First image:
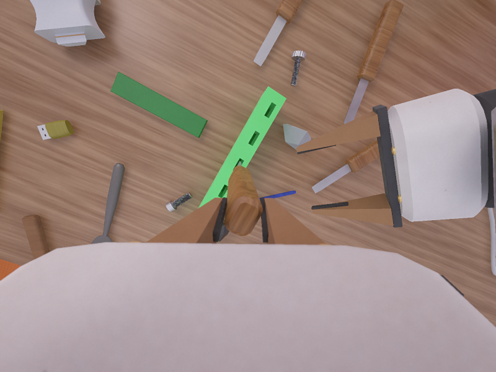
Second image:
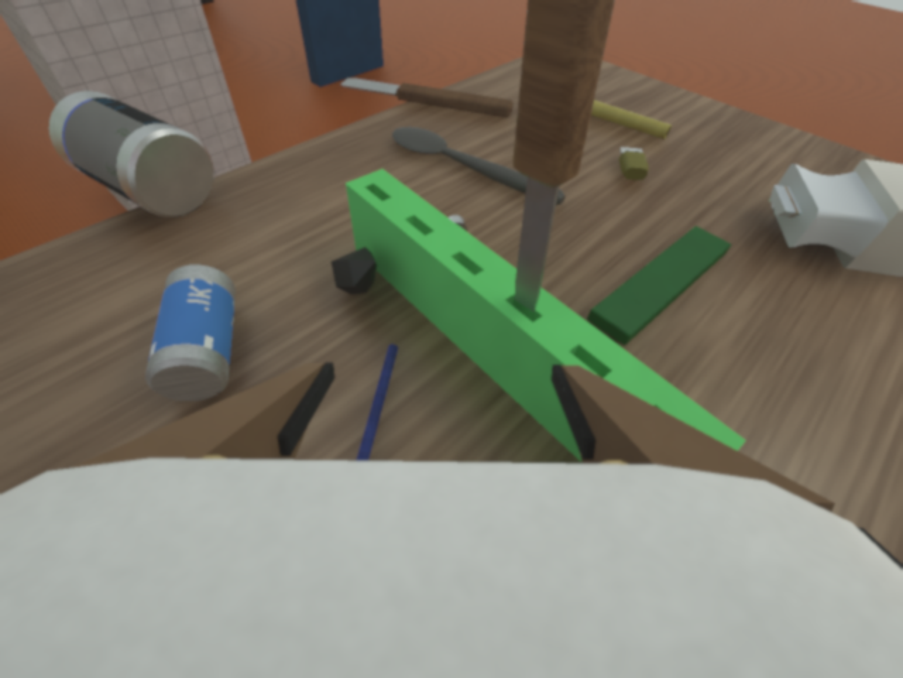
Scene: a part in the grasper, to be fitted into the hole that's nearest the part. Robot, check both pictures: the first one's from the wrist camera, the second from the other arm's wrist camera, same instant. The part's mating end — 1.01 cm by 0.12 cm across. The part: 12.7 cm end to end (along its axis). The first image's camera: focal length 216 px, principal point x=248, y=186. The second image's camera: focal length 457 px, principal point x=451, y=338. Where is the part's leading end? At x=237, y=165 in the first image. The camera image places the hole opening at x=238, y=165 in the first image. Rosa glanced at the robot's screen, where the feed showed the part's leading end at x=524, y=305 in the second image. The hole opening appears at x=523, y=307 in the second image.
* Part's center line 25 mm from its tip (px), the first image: x=238, y=170
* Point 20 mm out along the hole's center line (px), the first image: x=239, y=168
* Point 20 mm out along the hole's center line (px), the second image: x=533, y=264
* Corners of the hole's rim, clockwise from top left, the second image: x=504, y=299, x=514, y=293, x=542, y=315, x=532, y=322
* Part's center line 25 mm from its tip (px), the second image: x=533, y=248
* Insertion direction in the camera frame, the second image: [-0.04, 0.63, 0.77]
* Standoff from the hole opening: 1 mm
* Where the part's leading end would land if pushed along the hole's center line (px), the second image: x=524, y=306
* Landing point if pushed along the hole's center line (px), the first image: x=237, y=165
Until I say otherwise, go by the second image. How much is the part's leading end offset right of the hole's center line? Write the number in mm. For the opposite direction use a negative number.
0
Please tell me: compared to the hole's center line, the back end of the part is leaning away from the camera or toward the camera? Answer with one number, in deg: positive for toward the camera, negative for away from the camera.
-1
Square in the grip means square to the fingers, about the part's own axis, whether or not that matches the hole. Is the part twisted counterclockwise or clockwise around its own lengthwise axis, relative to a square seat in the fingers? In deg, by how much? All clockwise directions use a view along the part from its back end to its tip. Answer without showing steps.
Clockwise, 28°
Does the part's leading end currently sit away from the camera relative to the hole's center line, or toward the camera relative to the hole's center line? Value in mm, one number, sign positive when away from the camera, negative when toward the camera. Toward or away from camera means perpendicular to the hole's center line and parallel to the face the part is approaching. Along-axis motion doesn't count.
1
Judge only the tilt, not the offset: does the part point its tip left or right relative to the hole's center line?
Right
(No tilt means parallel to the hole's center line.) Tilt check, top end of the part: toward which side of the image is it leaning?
Left
